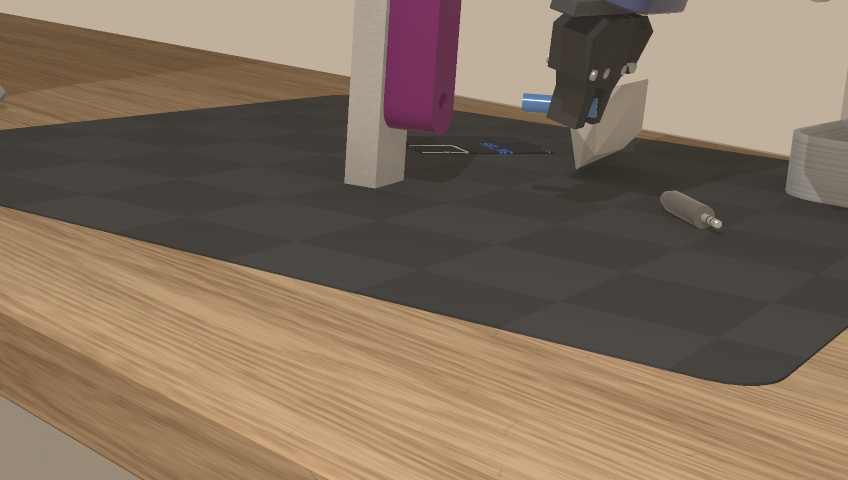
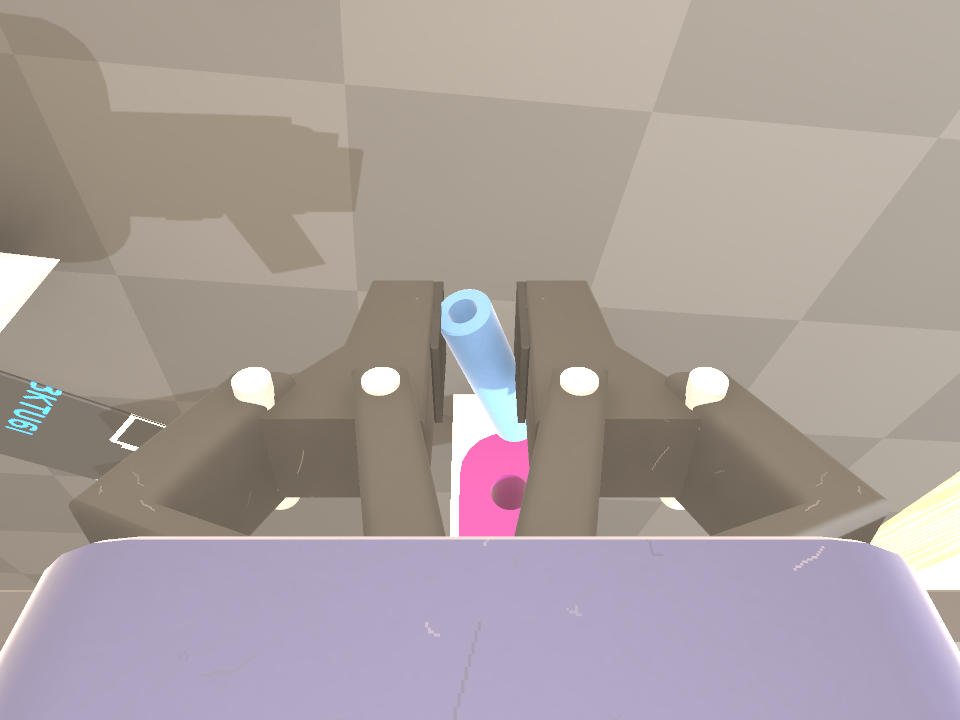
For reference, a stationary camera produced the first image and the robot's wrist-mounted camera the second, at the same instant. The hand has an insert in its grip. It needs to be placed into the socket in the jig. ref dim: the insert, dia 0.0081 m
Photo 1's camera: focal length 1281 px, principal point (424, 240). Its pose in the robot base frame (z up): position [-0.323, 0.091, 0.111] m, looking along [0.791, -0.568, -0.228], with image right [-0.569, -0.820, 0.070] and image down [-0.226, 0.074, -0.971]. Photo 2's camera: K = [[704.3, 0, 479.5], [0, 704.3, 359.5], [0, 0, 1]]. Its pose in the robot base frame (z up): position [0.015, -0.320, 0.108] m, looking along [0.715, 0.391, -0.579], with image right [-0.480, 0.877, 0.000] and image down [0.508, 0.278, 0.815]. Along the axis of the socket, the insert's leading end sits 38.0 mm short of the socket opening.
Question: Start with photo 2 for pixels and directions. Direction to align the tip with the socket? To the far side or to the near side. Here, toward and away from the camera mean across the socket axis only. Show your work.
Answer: Photo 2: tip at (516, 420), socket at (509, 492)
Photo 1: tip at (523, 102), socket at (443, 101)
Let g be the gap along the axis, d the offset away from photo 2's camera, and s the offset to the right in photo 2
s ≈ 0.2 mm
In photo 2 it looks 12.2 mm out along the axis: 0.42 g + 0.91 d = 12.2
In photo 1 it looks 34.3 mm out along the axis: 0.91 g + 0.01 d - 0.42 s = 34.3
Solving: g = 37.8 mm, d = -4.1 mm
Final answer: far side
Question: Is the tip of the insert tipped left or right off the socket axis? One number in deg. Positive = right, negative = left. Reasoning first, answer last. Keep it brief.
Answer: Tip at (516, 420)
30 mm back along its center line: (466, 318)
If it were straight, that would be at (525, 311)
The difference has a component of 58.7 px left
At about 7.16 px/mm, that's 58.7 / 7.16 = 8.2 mm
Its rear end leans asin(8.2 / 30) = 16° that way, so its tip points right
Final answer: 16
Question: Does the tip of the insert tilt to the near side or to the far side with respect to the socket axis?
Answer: far side
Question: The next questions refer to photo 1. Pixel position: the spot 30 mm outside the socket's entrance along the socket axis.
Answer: (505, 109)
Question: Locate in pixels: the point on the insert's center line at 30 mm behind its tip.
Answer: (592, 107)
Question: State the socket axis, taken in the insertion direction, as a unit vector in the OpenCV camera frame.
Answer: [-0.89, -0.16, 0.42]
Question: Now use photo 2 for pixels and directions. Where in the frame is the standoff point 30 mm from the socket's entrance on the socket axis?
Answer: (515, 423)
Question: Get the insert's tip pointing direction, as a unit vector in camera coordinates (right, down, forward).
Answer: [0.28, 0.55, 0.79]
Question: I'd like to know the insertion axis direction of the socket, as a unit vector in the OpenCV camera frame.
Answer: [0.00, 0.58, 0.82]
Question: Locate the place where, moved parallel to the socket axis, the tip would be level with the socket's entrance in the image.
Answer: (509, 509)
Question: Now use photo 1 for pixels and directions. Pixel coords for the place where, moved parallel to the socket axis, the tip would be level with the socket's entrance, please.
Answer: (444, 92)
